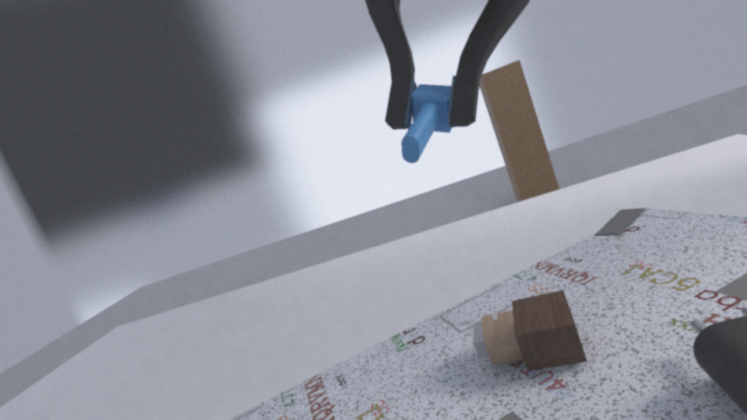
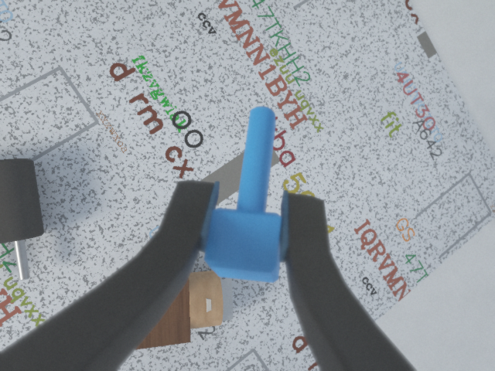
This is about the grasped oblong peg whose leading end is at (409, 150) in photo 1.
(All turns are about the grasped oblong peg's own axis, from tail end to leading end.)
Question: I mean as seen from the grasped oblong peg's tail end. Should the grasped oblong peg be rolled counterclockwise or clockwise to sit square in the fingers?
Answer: clockwise

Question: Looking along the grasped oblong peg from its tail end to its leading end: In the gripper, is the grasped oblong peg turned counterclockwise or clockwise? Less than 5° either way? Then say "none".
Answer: counterclockwise

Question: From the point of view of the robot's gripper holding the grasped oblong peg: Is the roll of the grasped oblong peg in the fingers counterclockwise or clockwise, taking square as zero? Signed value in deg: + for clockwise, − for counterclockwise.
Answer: -8

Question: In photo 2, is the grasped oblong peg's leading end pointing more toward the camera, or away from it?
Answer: away
